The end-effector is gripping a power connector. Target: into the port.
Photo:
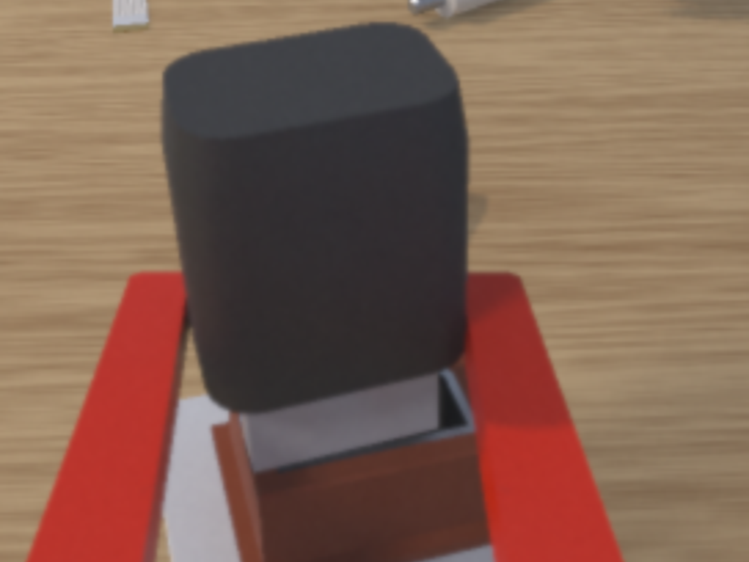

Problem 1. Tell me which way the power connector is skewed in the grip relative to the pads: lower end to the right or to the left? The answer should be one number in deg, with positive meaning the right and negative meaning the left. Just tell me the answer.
3.3
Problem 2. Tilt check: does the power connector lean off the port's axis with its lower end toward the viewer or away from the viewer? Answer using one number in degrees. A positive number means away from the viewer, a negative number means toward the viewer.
-1.5
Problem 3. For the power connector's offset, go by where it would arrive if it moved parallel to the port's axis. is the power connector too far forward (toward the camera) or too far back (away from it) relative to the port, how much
too far forward, 1.8 mm
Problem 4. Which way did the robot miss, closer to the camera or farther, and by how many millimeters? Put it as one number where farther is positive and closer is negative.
-1.8 mm
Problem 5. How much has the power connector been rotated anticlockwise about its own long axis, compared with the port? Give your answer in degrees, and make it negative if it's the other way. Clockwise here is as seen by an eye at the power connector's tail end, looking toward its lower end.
0.3
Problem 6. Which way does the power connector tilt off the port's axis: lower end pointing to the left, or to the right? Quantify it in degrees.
2.3 degrees right
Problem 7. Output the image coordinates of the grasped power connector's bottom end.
(332, 411)
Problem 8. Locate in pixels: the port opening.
(362, 402)
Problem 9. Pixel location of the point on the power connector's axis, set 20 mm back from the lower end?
(321, 258)
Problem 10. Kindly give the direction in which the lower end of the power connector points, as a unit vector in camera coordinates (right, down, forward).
[0.06, 0.85, 0.52]
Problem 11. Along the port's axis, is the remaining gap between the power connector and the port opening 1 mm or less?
yes
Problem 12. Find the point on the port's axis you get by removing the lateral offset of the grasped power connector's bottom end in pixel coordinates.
(362, 398)
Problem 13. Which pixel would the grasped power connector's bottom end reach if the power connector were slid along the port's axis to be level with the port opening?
(332, 415)
